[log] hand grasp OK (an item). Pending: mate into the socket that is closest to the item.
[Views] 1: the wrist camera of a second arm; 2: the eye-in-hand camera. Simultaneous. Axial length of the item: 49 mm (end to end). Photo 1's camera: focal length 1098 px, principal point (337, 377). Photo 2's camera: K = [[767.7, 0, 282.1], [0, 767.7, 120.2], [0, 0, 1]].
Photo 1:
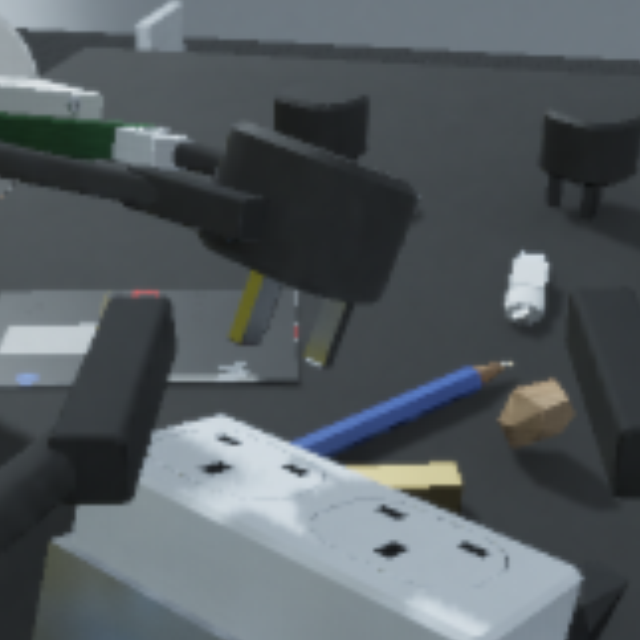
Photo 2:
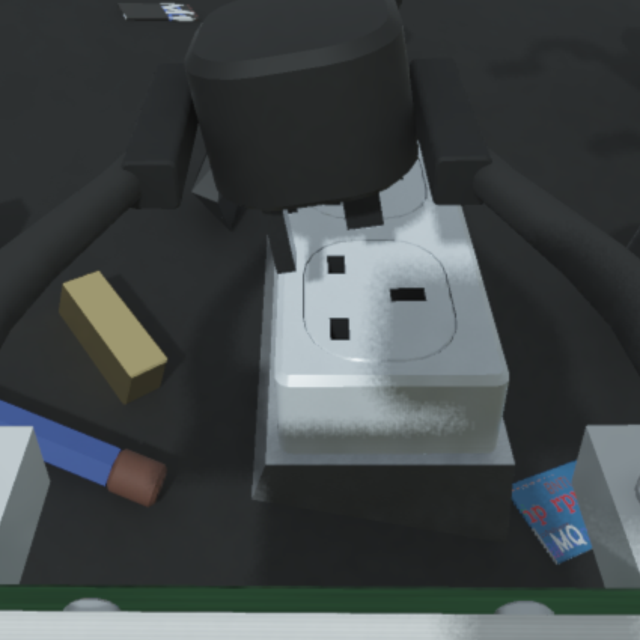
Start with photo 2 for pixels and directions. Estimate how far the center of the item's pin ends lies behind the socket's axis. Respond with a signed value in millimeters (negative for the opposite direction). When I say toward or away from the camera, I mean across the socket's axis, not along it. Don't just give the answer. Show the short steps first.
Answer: Photo 2: tip at (331, 229), socket at (376, 294)
Photo 1: tip at (261, 344), socket at (236, 462)
Let g be the gap along the axis, d the offset away from photo 2's camera, and s the offset to the right in photo 2
s ≈ -10.8 mm
In photo 2 it looks 13.3 mm out along the axis: 0.72 g + 0.69 d + 0.03 s = 13.3
In photo 1 it looks 29.4 mm out along the axis: 0.93 g - 0.24 d - 0.27 s = 29.4
Solving: g = 26.5 mm, d = -7.9 mm
Final answer: -7.9
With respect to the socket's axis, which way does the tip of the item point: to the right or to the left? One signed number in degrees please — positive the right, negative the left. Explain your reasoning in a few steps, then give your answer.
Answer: Tip at (331, 229)
30 mm back along its center line: (307, 106)
If it were straight, that would be at (331, 111)
The difference has a component of 24.6 px to the left
At about 4.99 px/mm, that's 24.6 / 4.99 = 4.9 mm
Its rear end leans asin(4.9 / 30) = 9° that way, so its tip points to the right
Final answer: 9
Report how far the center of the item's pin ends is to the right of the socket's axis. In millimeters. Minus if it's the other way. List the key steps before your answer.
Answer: Tip at (331, 229), socket at (376, 294)
Gap along the axis ≈ 26.4 mm
Pushed straight in, it lands at (331, 316)
Its miss has a component of 45.0 px to the left
Scale that way ≈ 4.18 px/mm
Offset = 45.0 / 4.18 = 10.8 mm
Final answer: -10.8
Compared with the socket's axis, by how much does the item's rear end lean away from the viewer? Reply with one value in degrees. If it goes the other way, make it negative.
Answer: 5
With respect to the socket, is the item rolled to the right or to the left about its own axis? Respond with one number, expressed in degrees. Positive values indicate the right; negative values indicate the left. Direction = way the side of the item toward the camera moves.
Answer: 0
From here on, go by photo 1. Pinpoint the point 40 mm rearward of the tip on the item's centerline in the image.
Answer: (317, 190)
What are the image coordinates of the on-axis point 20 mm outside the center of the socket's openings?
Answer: (249, 384)
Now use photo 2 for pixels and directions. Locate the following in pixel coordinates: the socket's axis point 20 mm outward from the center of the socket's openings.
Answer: (379, 231)
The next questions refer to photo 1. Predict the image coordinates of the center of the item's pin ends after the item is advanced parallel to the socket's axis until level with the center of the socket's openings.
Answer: (244, 444)
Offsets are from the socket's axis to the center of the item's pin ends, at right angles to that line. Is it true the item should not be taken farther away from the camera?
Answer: Yes
